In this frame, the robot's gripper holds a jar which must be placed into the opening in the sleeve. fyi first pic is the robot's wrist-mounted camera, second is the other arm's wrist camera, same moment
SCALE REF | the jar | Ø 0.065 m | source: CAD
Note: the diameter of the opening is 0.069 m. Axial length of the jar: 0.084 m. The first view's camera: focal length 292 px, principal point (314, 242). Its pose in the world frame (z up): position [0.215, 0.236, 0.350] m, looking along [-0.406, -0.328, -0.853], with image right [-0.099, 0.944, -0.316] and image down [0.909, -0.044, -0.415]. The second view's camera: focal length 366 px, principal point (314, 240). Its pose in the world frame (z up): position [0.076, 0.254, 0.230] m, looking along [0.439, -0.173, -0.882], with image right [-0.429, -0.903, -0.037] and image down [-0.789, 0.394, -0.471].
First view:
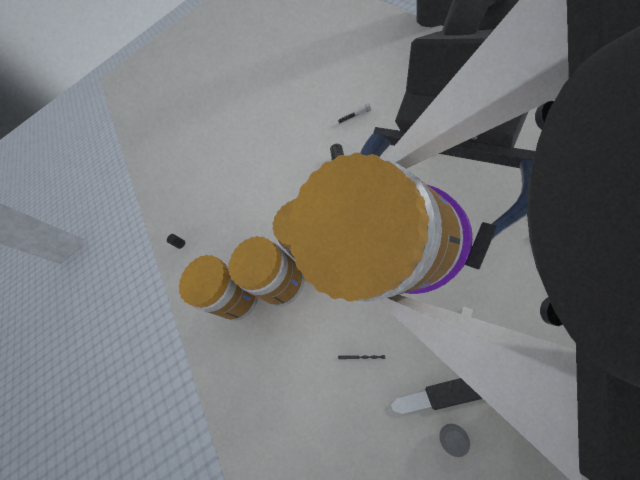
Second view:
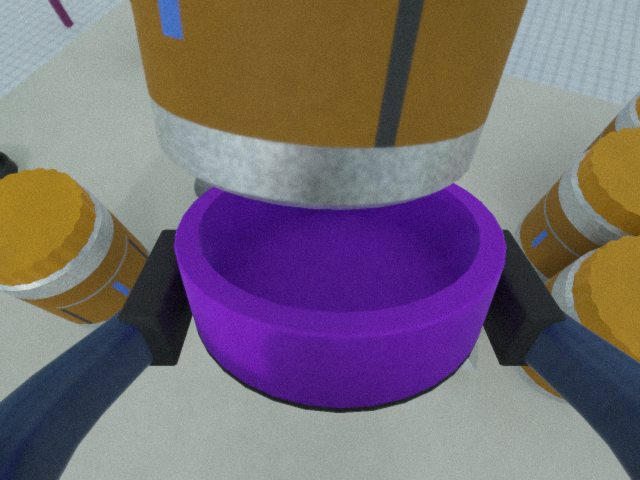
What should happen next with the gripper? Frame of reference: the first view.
Tilt the jar's back end 3.9 degrees right and 3.2 degrees down in the image, pivoting on its leading end. Shift the jar 5.2 mm left. Then slide it straight in.

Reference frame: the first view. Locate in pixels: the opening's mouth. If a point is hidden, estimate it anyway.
(407, 238)

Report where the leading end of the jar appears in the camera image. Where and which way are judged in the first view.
(408, 238)

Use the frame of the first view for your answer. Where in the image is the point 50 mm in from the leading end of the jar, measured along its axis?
(377, 232)

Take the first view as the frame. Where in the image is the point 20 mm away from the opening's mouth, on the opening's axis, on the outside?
(400, 238)

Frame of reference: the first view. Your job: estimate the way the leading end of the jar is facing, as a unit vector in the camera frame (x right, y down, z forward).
[0.58, 0.05, 0.81]

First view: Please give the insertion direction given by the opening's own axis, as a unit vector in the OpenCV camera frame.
[0.52, -0.01, 0.85]

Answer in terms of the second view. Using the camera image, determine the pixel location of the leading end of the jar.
(316, 136)

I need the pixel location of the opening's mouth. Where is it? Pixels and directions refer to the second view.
(336, 214)

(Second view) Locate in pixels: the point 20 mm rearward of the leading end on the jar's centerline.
(324, 33)

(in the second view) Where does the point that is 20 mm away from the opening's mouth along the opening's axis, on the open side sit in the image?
(338, 137)

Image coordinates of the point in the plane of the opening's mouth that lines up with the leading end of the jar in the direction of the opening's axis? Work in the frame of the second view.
(317, 218)

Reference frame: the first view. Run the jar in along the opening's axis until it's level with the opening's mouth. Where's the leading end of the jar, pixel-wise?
(415, 238)
